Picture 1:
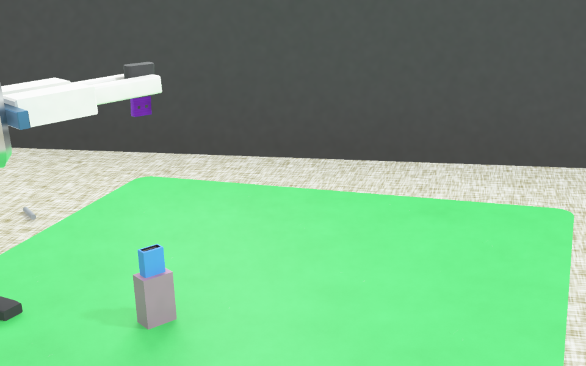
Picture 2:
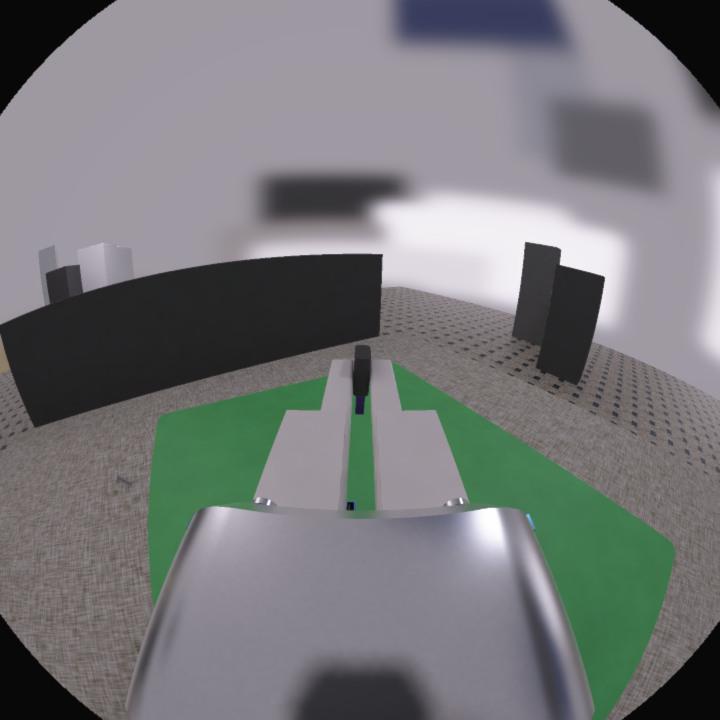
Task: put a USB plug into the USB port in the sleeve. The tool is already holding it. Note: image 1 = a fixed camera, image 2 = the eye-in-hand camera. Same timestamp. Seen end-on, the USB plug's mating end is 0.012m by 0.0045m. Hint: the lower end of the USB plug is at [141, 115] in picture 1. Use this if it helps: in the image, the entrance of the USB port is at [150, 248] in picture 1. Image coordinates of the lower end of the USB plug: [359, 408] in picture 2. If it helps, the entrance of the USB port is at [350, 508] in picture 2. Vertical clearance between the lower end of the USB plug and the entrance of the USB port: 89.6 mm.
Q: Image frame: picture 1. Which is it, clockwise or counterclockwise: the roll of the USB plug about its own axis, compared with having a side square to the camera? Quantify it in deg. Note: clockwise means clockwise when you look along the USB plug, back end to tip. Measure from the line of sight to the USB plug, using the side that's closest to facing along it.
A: 28° counterclockwise
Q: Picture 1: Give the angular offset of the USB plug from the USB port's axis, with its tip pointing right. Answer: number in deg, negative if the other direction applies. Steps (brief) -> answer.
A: Tip at [141, 115]
30 mm back along its center line: [138, 66]
If it were straight, that would be at [137, 66]
The difference has a component of 1.9 px right
At about 1.68 px/mm, that's 1.9 / 1.68 = 1.1 mm
Its back end leans asin(1.1 / 30) = 2° that way, so its tip points left
=> -2
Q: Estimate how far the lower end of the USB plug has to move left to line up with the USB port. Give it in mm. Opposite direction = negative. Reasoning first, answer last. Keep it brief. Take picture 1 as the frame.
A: Tip at [141, 115], USB port at [150, 248]
Gap along the axis ≈ 89.6 mm
Pushed straight in, it lands at [154, 250]
Its miss has a component of 3.4 px right
Scale that way ≈ 1.56 px/mm
Offset = 3.4 / 1.56 = 2.2 mm
=> 2.2
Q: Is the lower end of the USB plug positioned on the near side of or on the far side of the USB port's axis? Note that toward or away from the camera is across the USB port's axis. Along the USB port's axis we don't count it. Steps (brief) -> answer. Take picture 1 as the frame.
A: Picture 1: tip at [141, 115], USB port at [150, 248]
Picture 2: tip at [359, 408], USB port at [350, 508]
Let g be the gap along the axis, d the offset away from picture 1's camera, and s the offset to the right in picture 1
s ≈ 2.2 mm
In picture 1 it looks 81.6 mm out along the axis: 0.93 g + 0.37 d = 81.6
In picture 2 it looks 5.2 mm across the axis (right is positive): -0.86 d + 0.5 s = 5.2
Solving: g = 89.6 mm, d = -4.8 mm
=> near side
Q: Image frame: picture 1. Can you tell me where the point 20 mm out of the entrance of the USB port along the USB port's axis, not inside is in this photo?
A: [147, 219]
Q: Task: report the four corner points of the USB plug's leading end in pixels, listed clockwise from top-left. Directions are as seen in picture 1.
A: [131, 116], [148, 113], [151, 114], [134, 117]
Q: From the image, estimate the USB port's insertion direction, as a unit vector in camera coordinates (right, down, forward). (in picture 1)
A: [0.03, 0.95, 0.30]
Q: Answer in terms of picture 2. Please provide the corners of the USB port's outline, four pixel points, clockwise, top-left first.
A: [347, 502], [354, 502], [353, 516], [346, 515]
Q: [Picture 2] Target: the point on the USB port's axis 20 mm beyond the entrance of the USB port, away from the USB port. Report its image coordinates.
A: [350, 492]
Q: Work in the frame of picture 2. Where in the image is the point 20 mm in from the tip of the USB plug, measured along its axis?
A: [361, 373]
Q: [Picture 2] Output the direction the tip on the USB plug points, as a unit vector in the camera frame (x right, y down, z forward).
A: [-0.06, 0.92, 0.39]
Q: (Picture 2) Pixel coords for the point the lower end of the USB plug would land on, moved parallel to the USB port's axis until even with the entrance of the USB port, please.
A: [357, 509]
